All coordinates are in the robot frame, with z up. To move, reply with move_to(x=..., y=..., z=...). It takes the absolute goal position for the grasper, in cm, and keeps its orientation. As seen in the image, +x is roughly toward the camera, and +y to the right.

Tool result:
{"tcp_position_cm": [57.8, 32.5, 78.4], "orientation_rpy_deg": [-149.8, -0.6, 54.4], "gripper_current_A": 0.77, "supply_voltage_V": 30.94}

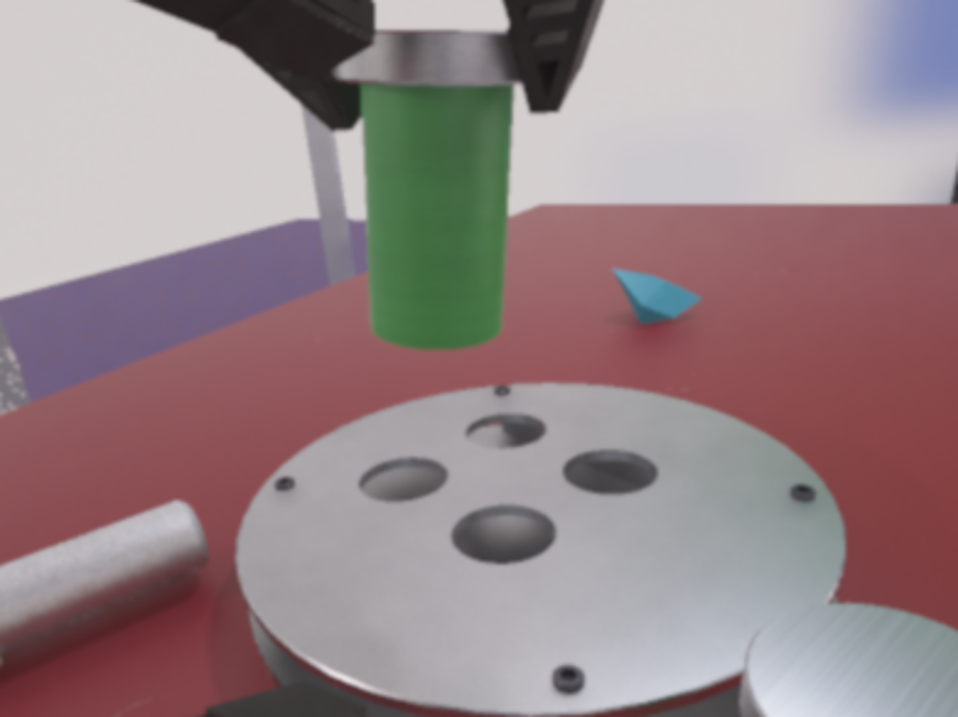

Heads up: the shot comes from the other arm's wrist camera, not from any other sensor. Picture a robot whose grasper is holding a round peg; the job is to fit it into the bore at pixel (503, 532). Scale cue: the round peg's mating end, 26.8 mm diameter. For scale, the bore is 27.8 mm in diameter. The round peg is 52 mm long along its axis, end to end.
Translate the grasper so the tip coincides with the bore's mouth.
move_to(x=56.1, y=33.8, z=72.1)
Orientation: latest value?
[-149.8, -0.6, 54.4]
